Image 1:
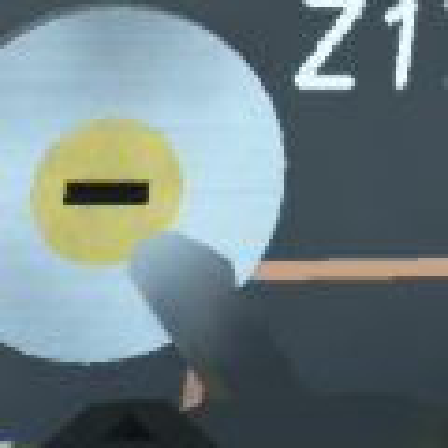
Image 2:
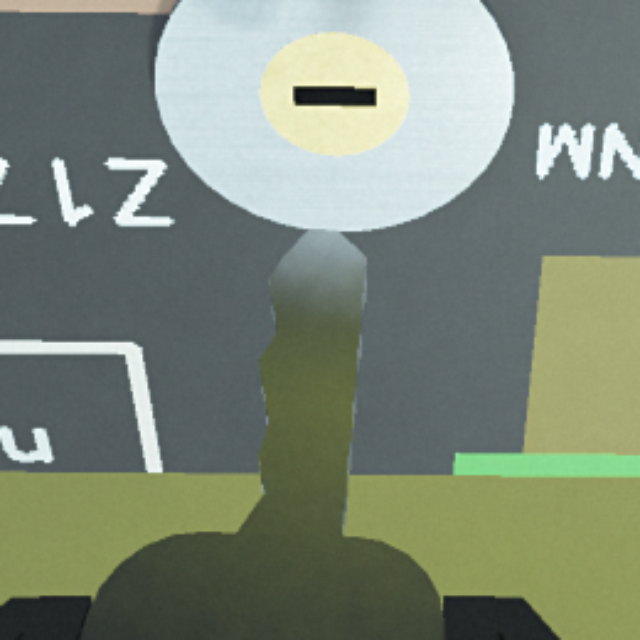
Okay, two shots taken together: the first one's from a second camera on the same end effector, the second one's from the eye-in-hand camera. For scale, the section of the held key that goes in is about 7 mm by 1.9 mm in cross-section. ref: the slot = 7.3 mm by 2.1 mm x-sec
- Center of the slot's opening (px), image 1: [107, 192]
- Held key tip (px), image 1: [162, 243]
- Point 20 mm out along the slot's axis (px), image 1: [174, 292]
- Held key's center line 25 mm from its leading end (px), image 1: [282, 406]
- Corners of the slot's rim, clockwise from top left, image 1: [65, 180], [150, 180], [147, 204], [63, 204]
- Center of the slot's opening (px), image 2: [334, 96]
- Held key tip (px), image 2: [323, 238]
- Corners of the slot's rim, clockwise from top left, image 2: [292, 85], [376, 86], [376, 106], [293, 105]
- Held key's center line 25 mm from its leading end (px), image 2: [282, 528]
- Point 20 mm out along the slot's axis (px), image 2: [318, 252]
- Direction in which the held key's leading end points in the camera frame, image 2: [0.03, -0.54, 0.84]
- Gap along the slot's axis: 16 mm
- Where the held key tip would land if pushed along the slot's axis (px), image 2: [335, 116]
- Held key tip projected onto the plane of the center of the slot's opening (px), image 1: [109, 167]

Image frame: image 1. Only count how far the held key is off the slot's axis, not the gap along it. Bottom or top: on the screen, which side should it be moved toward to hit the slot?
bottom

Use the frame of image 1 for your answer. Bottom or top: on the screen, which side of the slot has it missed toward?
top

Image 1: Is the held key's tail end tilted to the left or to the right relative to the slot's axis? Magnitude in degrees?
Right, 2 degrees

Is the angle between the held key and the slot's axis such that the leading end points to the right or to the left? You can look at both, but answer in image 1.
Left

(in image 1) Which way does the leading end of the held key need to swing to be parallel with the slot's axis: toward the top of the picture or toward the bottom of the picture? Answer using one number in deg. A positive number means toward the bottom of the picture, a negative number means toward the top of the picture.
0

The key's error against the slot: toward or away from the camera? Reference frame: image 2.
Away

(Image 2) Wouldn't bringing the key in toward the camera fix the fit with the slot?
Yes
